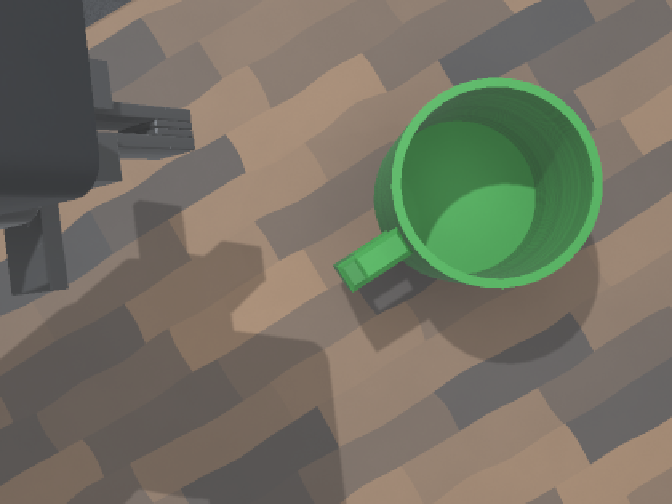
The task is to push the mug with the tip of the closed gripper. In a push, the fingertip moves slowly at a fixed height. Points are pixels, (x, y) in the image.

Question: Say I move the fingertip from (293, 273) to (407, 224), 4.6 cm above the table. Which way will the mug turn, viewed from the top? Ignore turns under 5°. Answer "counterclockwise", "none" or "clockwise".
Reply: none

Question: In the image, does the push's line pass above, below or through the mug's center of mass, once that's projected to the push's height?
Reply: Through it

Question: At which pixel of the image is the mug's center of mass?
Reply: (460, 199)

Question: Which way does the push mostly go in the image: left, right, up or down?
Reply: right
